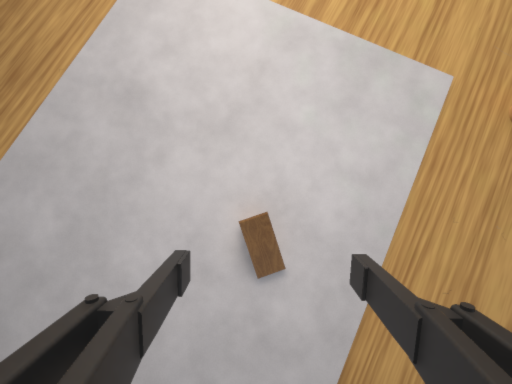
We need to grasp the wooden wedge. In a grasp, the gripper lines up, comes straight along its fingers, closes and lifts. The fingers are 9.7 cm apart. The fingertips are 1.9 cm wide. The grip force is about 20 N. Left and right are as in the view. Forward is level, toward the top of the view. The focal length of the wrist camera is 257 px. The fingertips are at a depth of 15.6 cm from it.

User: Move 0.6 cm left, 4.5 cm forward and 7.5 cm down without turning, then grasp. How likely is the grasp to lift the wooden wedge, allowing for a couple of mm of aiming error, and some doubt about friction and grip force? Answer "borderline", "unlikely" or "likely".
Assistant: borderline
